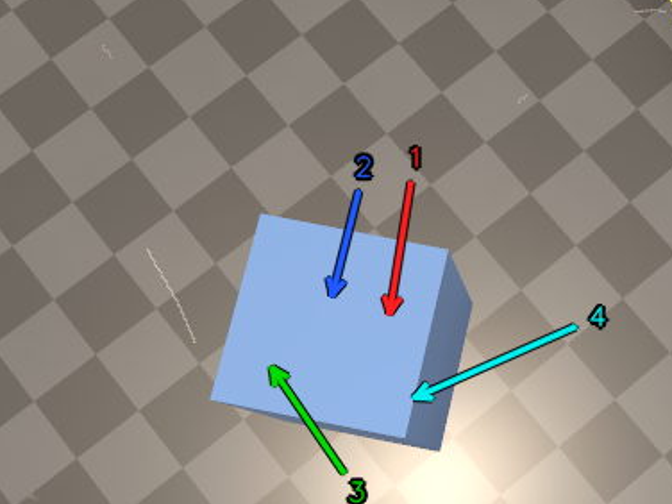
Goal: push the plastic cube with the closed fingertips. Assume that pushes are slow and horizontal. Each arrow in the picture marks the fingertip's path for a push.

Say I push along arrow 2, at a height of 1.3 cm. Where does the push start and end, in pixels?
From (358, 192) to (332, 294)

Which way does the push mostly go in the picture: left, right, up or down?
down

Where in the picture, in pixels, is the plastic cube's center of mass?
(359, 345)

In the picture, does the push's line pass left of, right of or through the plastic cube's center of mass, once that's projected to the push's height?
Left of it

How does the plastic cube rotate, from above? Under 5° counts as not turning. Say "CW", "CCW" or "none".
CCW
